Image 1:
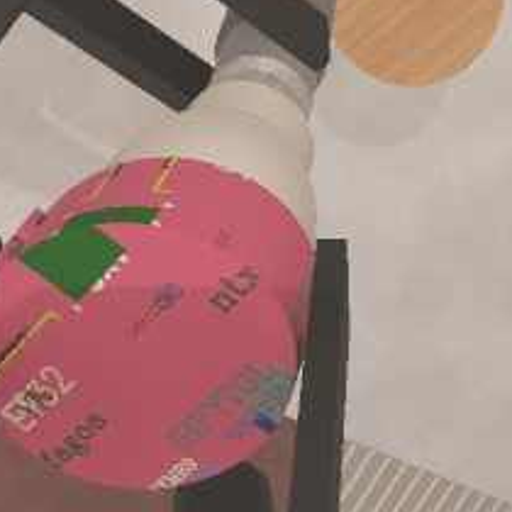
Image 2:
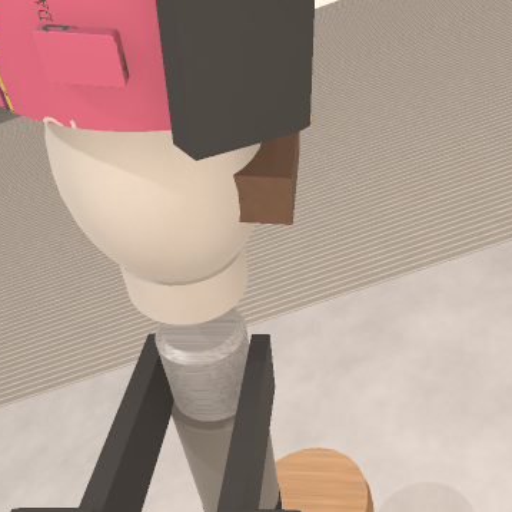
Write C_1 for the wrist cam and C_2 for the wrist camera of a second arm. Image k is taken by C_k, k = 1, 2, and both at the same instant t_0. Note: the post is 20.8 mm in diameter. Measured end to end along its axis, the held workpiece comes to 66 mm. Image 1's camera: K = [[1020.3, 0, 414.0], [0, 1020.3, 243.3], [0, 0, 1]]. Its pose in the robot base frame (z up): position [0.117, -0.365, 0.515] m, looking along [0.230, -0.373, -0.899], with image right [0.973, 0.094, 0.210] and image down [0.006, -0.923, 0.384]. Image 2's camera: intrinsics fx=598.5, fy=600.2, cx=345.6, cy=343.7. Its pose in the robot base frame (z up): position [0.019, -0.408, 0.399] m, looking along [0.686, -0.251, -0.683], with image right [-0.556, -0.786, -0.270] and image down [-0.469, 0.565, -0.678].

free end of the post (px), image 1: (257, 108)
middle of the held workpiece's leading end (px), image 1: (248, 141)
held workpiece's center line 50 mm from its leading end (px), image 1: (166, 298)
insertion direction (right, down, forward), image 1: [-0.01, -0.56, 0.83]
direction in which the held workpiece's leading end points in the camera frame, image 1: [0.10, -0.54, 0.84]
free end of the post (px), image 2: (199, 325)
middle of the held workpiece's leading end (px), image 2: (188, 280)
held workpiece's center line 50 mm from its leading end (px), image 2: (139, 43)
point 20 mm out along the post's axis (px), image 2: (182, 255)
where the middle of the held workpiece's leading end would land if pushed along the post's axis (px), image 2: (199, 325)
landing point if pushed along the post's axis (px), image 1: (257, 109)
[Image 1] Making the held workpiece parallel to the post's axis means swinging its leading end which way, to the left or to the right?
left
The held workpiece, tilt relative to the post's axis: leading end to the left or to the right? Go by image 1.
right
